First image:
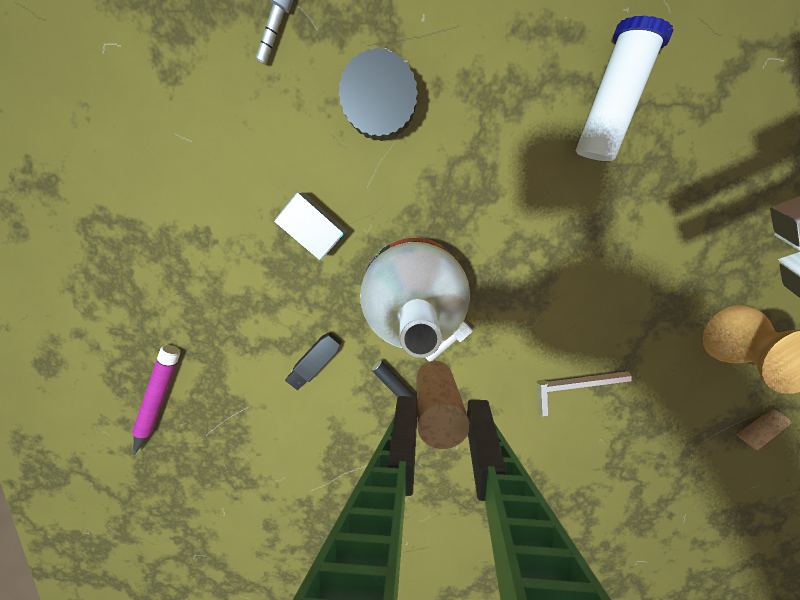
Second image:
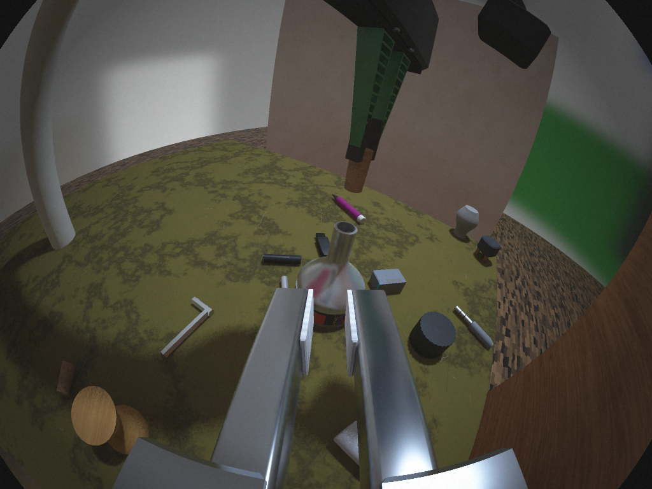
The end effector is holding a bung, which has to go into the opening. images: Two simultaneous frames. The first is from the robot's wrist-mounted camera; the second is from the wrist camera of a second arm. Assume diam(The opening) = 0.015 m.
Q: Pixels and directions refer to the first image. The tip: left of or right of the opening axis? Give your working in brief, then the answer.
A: Tip at (434, 376), opening at (420, 339)
Gap along the axis ≈ 34.3 mm
Pushed straight in, it lands at (427, 340)
Its miss has a component of 6.9 px right
Scale that way ≈ 2.2 px/mm
Offset = 6.9 / 2.2 = 3.1 mm
Final answer: Right

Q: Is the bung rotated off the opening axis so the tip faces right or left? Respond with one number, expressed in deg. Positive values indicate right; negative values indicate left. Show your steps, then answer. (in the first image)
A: Tip at (434, 376)
30 mm back along its center line: (443, 425)
If it were straight, that would be at (443, 425)
The difference has a component of 0.0 px right
At about 3.41 px/mm, that's 0.0 / 3.41 = 0.0 mm
Its rear end leans asin(0.0 / 30) = 0° that way
Final answer: 0

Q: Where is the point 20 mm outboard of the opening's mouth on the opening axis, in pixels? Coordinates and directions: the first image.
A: (423, 358)

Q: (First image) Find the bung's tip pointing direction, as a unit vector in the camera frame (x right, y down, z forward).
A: [0.00, -0.29, 0.96]

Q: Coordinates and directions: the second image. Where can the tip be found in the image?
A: (352, 189)

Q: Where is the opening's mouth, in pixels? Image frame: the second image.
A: (346, 227)

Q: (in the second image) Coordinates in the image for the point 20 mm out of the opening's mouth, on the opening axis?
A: (351, 205)

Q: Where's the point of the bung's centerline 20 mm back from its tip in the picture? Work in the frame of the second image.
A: (359, 163)

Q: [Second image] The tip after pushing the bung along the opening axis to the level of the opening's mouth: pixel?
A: (343, 228)

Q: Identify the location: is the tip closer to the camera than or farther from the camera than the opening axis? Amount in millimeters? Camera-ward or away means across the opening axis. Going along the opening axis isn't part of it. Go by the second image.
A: Closer, 2.8 mm
